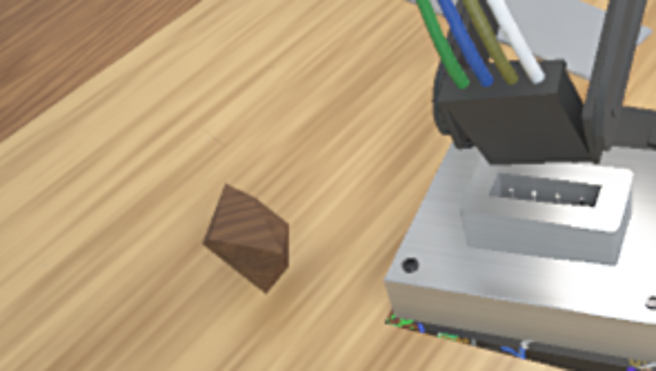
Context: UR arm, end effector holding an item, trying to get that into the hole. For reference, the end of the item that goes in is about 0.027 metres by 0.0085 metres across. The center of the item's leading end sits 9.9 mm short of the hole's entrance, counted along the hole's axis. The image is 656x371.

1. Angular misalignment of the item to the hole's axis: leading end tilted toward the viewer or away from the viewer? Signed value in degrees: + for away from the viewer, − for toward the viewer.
13
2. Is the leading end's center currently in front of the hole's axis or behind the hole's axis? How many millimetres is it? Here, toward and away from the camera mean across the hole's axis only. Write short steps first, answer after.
Leading end at (543, 149), hole at (545, 190)
Gap along the axis ≈ 9.9 mm
Pushed straight in, it lands at (547, 179)
Its miss has a component of 10.5 px away from the viewer
Scale that way ≈ 2.74 px/mm
Offset = 10.5 / 2.74 = 3.8 mm
=> Behind, 3.8 mm
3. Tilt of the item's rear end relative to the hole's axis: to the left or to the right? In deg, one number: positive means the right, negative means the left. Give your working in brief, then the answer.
Leading end at (543, 149)
20 mm back along its center line: (513, 101)
If it were straight, that would be at (536, 83)
The difference has a component of 25.6 px to the left
At about 4.45 px/mm, that's 25.6 / 4.45 = 5.8 mm
Its rear end leans asin(5.8 / 20) = 17° that way, so its leading end points to the right
=> -17
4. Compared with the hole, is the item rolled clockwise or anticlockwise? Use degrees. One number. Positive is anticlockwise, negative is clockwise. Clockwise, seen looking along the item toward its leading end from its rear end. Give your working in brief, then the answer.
Across its leading end, its midline runs from (493, 151) to (597, 147)
Matched to the hole, that would run from (493, 151) to (597, 147)
So it's rolled about 0°
=> 0
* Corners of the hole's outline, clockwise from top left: (498, 172), (603, 184), (596, 209), (488, 195)
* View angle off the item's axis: 40°
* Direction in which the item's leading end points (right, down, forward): [0.42, 0.48, 0.77]
